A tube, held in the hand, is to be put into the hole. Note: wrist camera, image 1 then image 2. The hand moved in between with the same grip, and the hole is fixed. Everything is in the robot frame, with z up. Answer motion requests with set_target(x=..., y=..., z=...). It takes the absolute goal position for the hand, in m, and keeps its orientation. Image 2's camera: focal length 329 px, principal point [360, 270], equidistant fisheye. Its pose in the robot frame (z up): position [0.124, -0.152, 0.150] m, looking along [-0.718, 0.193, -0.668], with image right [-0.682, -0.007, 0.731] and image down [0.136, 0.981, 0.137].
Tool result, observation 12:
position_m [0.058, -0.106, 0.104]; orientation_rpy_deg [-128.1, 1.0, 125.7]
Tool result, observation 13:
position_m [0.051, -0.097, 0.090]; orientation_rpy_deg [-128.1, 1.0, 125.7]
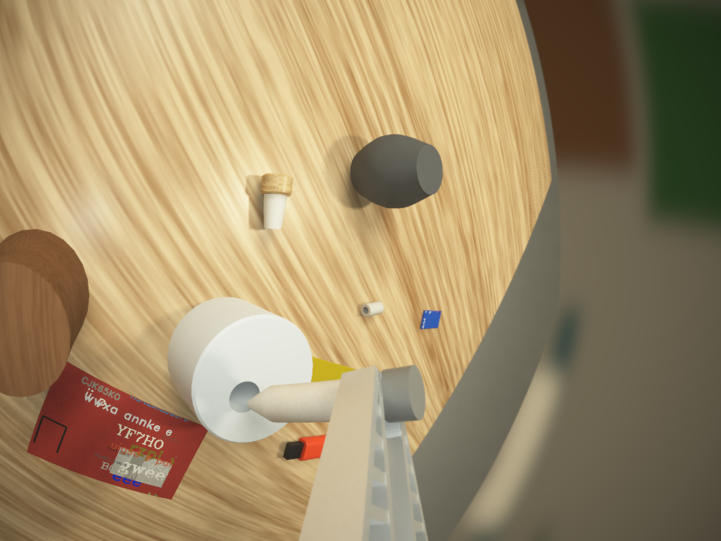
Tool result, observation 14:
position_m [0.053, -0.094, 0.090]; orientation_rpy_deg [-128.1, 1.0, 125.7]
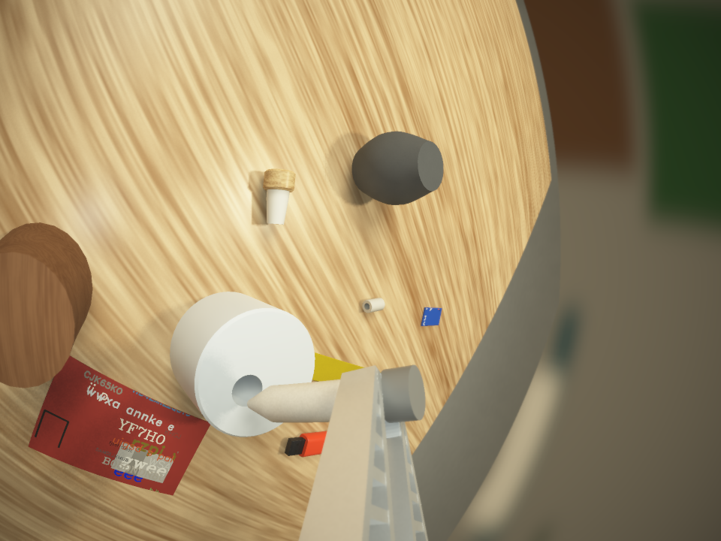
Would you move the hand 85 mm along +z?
set_target(x=0.053, y=-0.094, z=0.175)
